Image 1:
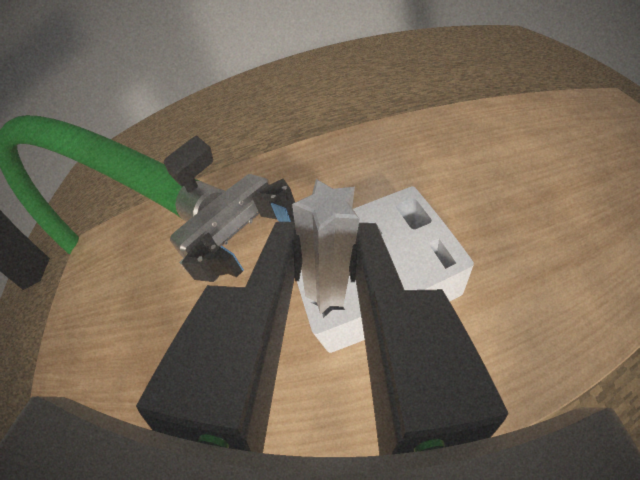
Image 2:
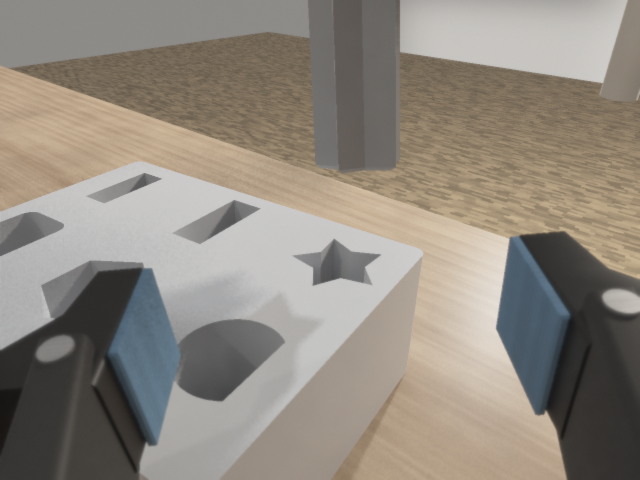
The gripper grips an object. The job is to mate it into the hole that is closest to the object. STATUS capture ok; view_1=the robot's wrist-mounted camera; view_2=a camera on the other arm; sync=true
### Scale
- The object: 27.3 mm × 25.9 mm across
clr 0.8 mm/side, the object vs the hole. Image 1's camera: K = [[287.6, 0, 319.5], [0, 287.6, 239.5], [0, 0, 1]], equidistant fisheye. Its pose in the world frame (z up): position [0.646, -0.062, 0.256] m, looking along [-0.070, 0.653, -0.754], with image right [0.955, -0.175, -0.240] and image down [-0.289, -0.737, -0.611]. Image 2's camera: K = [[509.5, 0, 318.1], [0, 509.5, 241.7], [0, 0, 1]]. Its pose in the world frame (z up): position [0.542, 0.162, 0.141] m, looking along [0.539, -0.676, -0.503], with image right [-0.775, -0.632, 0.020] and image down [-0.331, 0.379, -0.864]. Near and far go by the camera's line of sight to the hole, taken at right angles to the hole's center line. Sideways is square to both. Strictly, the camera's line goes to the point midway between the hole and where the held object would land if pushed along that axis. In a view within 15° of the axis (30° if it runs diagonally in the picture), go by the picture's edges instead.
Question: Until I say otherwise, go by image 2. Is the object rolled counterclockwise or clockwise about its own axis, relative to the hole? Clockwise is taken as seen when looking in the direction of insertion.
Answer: counterclockwise
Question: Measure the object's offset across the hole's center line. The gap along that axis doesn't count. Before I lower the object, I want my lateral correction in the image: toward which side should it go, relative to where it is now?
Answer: The left.
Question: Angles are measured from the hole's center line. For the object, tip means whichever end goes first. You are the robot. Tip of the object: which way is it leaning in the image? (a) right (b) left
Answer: a
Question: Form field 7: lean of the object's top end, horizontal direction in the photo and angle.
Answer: Left, 4.7°
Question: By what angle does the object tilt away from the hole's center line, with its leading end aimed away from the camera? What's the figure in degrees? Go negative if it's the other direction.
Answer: -14.1
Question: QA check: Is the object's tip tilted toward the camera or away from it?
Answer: The tip is tilted 14.1° toward the camera.
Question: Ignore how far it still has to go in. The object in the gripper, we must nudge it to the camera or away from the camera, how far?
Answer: To the camera, 10.4 mm.
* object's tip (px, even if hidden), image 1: [325, 296]
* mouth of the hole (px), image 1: [329, 300]
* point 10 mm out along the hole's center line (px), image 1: [326, 295]
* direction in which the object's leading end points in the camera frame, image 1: [0.01, 0.54, 0.84]
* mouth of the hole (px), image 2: [338, 262]
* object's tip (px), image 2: [360, 167]
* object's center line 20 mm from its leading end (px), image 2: [359, 101]
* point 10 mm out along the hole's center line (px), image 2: [339, 236]
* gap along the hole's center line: 2.89 cm
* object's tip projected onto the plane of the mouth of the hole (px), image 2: [355, 247]
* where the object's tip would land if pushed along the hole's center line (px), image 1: [334, 312]
